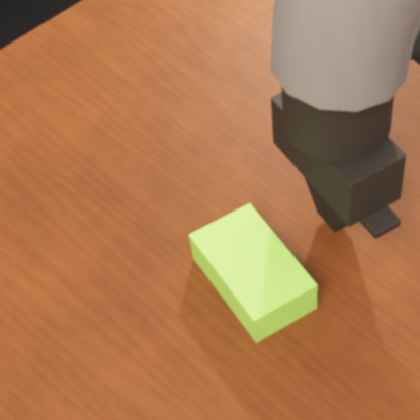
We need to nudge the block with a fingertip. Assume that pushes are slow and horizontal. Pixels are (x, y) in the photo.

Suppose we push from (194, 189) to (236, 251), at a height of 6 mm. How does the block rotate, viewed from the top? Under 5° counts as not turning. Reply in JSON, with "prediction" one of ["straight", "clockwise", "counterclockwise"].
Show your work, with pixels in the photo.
In the photo, it goes mostly down.
The center of mass is at (252, 271). Projected to the push's height, it's at (253, 276).
The push's line passes through the center of mass.
Pushing down, through the center of mass, slides it with almost no turn.
Answer: {"prediction": "straight"}
